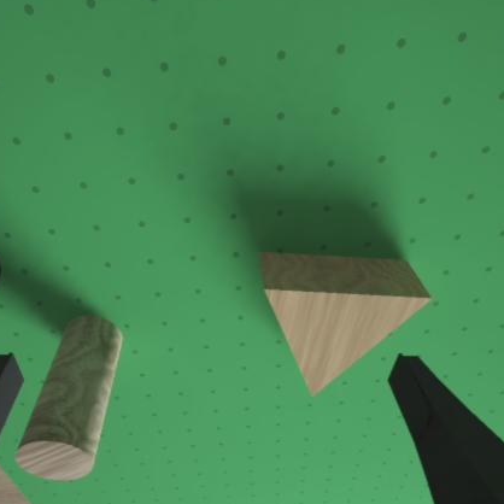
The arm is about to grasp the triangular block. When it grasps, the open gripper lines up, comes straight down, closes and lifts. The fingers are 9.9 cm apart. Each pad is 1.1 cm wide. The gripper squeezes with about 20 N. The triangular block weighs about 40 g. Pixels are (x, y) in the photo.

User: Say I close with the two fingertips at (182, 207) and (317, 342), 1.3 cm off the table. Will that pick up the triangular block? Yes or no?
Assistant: No
